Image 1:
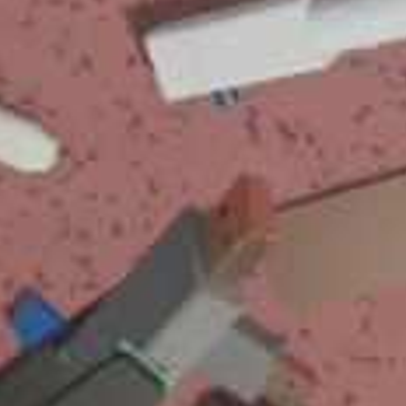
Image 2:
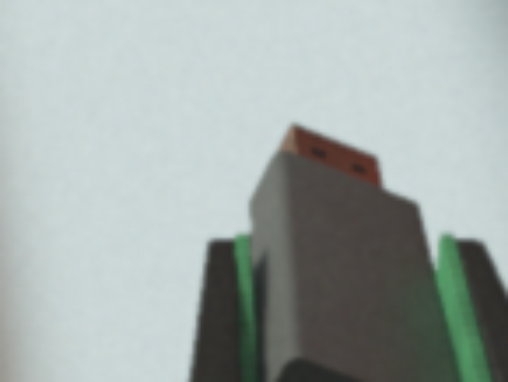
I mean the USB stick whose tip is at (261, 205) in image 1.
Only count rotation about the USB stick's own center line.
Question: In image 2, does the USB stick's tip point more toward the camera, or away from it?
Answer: away
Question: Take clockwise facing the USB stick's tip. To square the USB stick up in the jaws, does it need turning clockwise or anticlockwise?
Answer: clockwise
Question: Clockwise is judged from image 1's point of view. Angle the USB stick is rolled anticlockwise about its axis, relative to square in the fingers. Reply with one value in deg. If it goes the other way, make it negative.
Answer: +23
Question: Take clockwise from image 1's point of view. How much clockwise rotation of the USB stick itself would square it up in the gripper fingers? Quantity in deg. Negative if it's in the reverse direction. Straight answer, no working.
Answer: +23
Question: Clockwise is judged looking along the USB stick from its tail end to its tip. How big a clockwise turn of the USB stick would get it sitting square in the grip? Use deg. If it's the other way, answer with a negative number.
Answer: -23
